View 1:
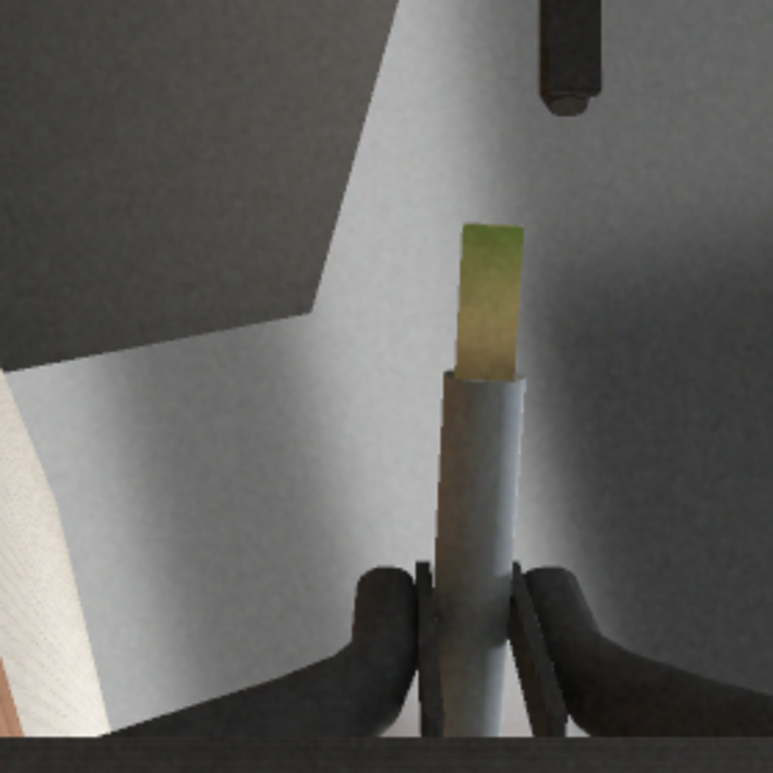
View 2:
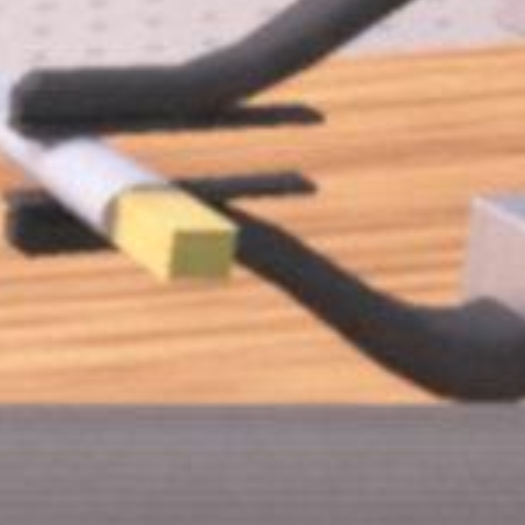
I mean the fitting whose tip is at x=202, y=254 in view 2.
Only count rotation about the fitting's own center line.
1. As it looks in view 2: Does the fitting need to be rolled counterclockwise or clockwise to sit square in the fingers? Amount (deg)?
Counterclockwise, 4°

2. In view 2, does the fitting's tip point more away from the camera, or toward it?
Toward
